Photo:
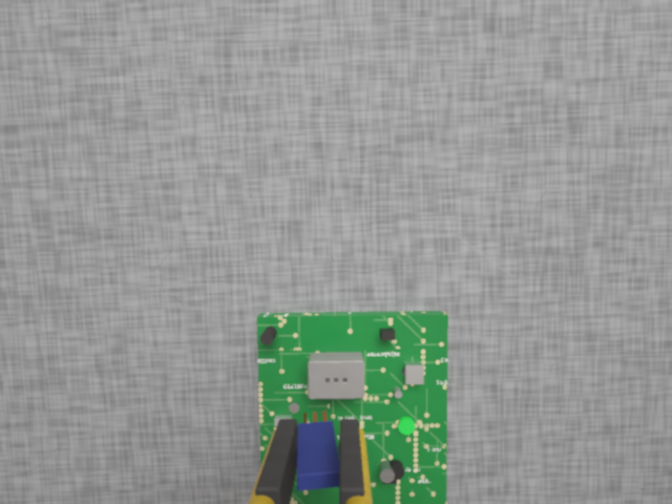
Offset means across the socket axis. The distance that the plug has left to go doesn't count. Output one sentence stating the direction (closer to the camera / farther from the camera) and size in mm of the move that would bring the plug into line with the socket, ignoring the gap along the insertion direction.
Move it 6.9 mm closer to the camera.
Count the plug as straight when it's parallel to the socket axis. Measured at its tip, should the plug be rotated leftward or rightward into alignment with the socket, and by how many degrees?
Rightward, 6°
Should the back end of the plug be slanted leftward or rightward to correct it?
It should be slanted leftward.
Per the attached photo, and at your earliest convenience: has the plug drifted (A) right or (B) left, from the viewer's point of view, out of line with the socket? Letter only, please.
B
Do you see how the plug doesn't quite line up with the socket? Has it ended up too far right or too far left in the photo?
It's ended up too far left.
